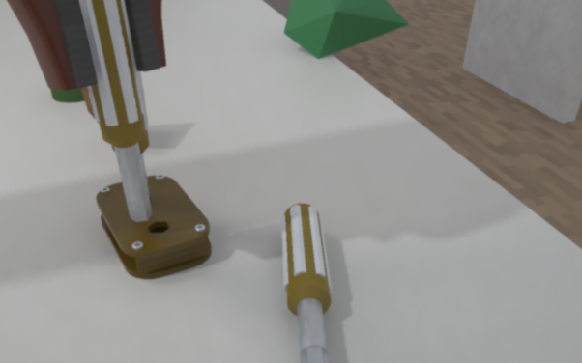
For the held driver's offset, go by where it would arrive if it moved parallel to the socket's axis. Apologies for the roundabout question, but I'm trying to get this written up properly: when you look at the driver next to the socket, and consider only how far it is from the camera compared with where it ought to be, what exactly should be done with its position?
Move it farther from the camera
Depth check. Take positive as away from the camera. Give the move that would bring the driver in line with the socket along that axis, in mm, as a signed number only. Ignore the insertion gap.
+1.3
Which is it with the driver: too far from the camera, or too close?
Too close to the camera, 1.3 mm.
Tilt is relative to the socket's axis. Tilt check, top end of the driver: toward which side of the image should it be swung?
Right
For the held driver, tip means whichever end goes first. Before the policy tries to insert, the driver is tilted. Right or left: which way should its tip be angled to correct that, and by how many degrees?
Left, 2 degrees
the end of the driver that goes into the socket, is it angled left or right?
right
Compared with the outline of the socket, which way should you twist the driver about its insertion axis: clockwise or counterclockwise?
Twist it clockwise.
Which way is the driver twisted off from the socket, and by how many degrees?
Counterclockwise, 16°
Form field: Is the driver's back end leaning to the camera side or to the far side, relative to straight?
The back end leans 2° to the camera side.
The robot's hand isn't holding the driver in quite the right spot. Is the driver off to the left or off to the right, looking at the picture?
It's off to the left.
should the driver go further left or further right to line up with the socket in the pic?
further right
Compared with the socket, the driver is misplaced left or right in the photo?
Left
